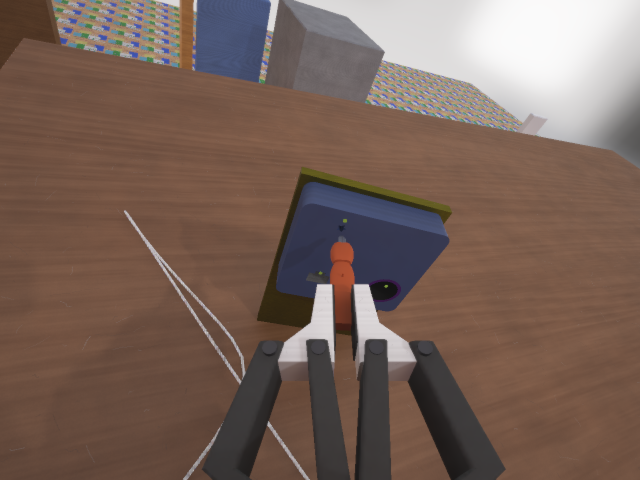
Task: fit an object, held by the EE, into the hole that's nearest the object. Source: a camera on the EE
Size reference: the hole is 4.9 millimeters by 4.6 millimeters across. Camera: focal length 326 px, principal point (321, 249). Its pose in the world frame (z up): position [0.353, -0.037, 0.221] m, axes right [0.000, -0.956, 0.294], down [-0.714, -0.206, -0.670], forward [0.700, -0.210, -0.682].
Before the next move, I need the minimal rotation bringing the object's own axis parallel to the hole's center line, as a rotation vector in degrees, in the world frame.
[0, -1, 3]
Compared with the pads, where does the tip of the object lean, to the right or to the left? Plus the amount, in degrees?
2° right
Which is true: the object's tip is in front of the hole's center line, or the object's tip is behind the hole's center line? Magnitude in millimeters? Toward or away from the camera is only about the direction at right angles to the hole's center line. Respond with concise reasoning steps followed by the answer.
Tip at (341, 236), hole at (341, 228)
Gap along the axis ≈ 5.9 mm
Pushed straight in, it lands at (341, 228)
Its miss has a component of 0.0 px away from the viewer
Scale that way ≈ 1.53 px/mm
Offset = 0.0 / 1.53 = 0.0 mm
Answer: 0.0 mm
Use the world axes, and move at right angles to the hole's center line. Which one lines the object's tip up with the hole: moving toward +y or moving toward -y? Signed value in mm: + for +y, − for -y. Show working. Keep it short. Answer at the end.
Move to the right ≈ 0.0 mm, along [0.00, -0.93, 0.38]
Move away from the viewer ≈ 0.0 mm, along [0.00, -0.38, -0.93]
y: 0.0 × -0.93 + 0.0 × -0.38 = 0.0 mm
Answer: 0.0
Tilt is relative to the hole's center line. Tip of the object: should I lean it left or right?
Left.
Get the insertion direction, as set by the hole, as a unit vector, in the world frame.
[1.00, 0.00, 0.00]
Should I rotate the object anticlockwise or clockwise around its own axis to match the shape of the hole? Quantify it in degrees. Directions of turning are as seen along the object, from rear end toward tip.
Hard to tell from this view: somewhere between 46° clockwise and 6° clockwise. I'd look again from closer, or from another side.
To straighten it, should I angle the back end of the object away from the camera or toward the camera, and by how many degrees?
Away from the camera, 2 degrees
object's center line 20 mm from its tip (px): (342, 267)
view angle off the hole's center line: 42°
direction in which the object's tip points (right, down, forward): [0.04, -0.69, 0.72]
